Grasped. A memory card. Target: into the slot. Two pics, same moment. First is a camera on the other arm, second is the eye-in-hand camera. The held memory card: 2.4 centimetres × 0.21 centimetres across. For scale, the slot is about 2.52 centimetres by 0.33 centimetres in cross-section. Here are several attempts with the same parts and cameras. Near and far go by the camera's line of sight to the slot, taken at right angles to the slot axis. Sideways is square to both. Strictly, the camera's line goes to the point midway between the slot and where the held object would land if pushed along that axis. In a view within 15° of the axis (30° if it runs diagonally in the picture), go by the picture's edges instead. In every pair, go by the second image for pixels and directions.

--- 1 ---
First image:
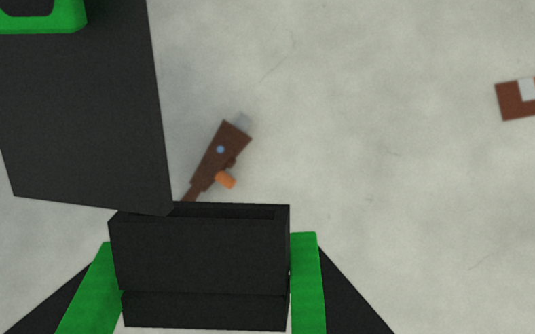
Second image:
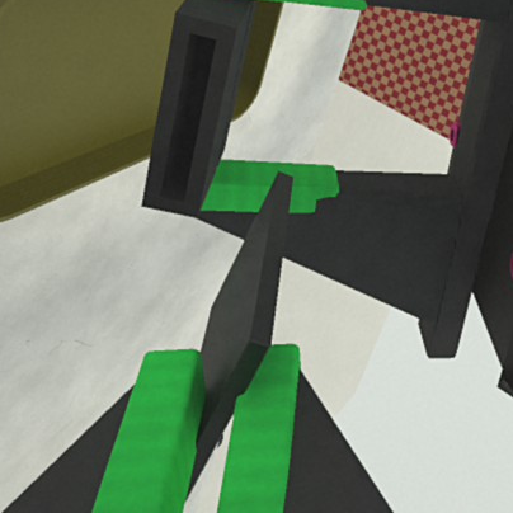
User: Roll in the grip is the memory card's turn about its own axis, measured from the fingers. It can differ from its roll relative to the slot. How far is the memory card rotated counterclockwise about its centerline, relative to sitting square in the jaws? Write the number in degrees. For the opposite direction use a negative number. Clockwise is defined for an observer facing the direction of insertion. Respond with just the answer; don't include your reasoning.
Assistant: -26
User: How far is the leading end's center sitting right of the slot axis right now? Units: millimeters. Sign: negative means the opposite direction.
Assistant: 13.5
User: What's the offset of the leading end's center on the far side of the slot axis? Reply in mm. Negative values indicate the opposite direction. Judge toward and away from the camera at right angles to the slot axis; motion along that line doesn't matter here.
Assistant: 9.9
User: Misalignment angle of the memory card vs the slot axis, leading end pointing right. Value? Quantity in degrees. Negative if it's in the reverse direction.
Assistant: -2
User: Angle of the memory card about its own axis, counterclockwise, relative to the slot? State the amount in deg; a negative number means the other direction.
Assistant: -11

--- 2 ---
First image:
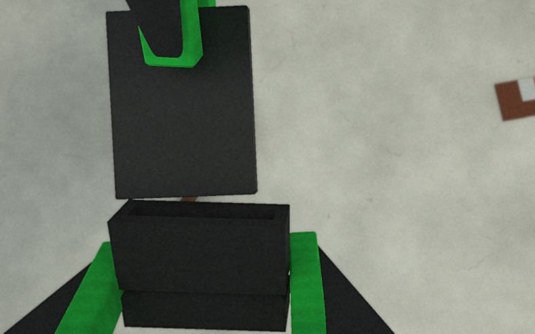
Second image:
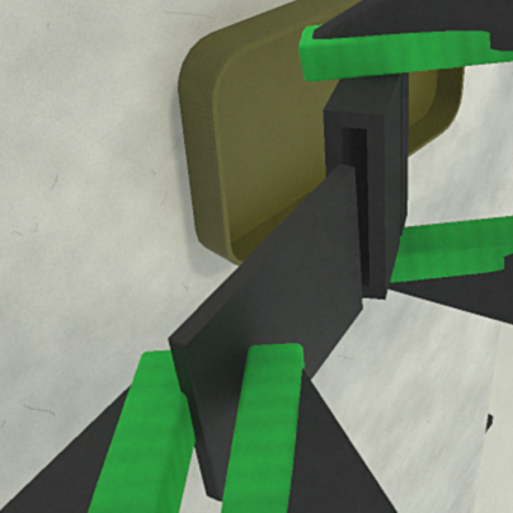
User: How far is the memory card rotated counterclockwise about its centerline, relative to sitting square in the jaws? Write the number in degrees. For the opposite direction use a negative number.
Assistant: 2
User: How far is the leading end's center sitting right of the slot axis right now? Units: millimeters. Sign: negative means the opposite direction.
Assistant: 0.9
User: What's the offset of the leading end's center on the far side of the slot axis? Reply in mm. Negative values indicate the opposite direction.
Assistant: 2.2
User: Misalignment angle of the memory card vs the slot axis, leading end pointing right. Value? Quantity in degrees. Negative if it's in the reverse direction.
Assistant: 15
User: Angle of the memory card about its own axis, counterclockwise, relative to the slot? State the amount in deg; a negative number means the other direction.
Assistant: 0

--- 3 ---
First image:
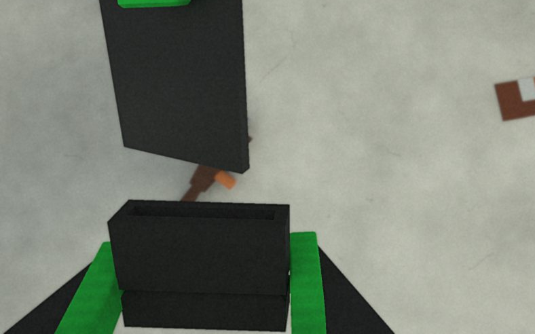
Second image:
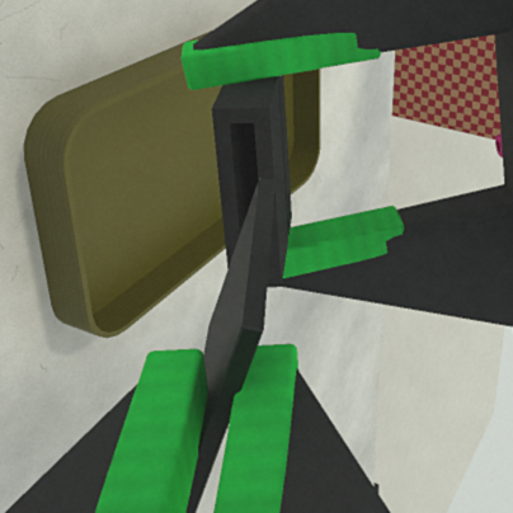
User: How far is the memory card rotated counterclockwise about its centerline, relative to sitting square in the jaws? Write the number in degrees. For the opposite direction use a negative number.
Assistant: -21
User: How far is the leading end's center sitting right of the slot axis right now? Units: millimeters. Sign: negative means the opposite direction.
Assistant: 0.8
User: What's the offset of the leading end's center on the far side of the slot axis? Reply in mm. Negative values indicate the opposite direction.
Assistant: 2.3
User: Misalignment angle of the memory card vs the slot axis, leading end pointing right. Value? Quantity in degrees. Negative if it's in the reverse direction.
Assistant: -3
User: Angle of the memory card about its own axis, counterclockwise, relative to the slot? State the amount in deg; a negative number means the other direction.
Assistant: -21

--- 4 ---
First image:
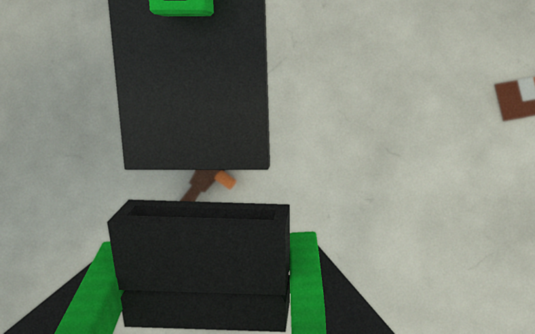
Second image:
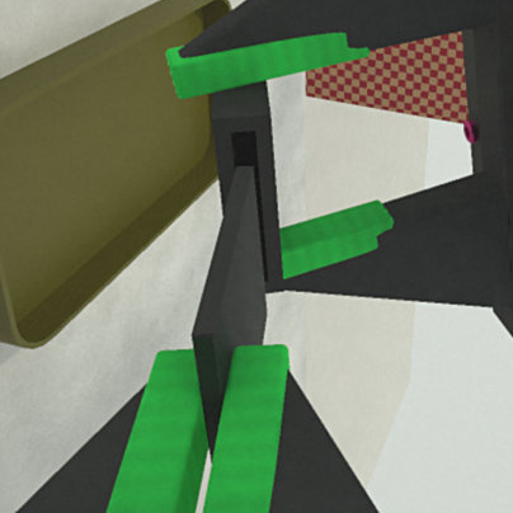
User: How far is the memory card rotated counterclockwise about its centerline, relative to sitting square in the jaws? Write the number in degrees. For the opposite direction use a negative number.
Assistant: 0
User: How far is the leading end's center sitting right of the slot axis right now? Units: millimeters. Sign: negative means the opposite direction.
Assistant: 0.1
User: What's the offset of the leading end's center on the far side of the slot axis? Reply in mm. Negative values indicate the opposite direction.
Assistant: 0.1
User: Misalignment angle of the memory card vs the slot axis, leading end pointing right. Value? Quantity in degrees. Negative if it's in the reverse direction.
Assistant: 8
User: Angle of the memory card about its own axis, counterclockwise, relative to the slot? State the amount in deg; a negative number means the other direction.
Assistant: 0
